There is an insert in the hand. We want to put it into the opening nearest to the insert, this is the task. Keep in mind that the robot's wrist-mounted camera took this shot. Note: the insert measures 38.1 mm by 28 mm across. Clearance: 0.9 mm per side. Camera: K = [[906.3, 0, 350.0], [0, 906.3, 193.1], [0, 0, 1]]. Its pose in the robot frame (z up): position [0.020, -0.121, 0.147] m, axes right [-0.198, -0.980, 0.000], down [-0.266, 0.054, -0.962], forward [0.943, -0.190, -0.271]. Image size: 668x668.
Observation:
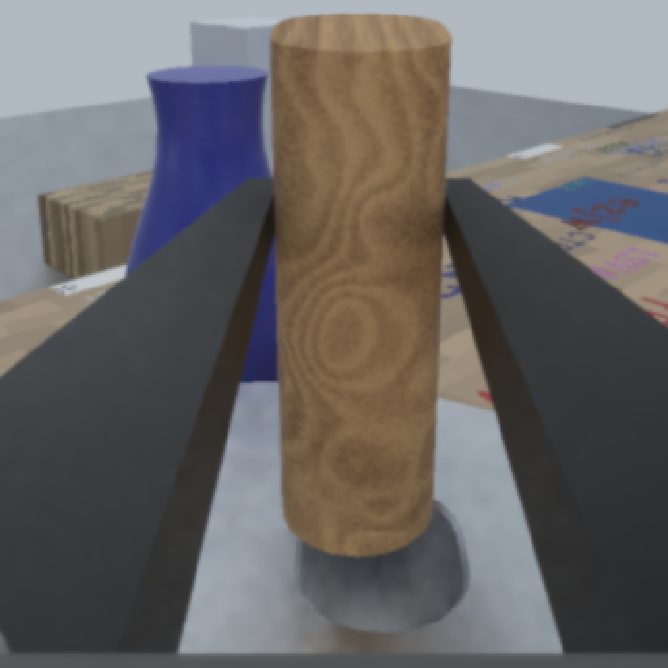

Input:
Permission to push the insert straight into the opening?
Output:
Not yet. Tilt the insert's top 3° away from the viewer, pivoting on its leading end. Move the insert 4.6 mm to the right and 5.7 mm toward the viewer. Then push it straight in.

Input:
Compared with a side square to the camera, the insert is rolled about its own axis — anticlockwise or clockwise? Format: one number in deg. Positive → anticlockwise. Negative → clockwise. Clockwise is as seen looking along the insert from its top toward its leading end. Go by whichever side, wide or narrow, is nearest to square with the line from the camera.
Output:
+1

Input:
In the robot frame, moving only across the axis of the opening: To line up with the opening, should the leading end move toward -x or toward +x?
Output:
-x

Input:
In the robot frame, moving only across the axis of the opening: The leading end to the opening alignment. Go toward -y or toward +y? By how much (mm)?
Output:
-y, 3.2 mm

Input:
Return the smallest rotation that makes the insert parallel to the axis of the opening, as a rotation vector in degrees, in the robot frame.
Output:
[0, 3, 0]

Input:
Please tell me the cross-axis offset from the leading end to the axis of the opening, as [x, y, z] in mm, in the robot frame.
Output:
[-6.5, -3.2, 0.0]
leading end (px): [356, 485]
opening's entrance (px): [380, 550]
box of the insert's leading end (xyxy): [282, 428, 432, 555]
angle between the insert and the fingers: 87°
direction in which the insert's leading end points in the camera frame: [0.00, 0.94, 0.33]
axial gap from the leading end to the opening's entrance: 10.0 mm
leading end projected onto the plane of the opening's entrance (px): [356, 530]
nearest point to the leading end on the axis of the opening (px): [381, 503]
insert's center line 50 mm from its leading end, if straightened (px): [357, 236]
